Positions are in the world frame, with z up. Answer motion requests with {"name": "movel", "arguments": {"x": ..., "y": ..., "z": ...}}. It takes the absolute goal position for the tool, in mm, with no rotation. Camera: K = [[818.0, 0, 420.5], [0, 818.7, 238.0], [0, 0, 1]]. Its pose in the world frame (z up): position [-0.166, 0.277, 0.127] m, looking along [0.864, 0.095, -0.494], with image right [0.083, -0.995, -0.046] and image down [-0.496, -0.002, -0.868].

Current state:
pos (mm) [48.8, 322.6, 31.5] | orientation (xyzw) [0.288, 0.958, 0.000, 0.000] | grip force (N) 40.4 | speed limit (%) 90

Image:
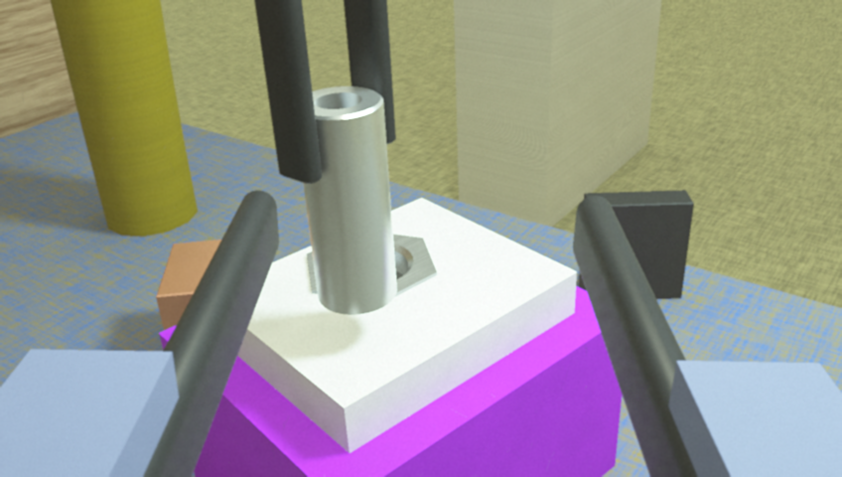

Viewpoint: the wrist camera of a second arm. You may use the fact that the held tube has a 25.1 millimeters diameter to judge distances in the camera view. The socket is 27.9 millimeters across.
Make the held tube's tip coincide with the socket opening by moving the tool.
{"name": "movel", "arguments": {"x": 88.4, "y": 325.0, "z": 18.2}}
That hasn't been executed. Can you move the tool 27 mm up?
{"name": "movel", "arguments": {"x": 48.8, "y": 322.6, "z": 58.5}}
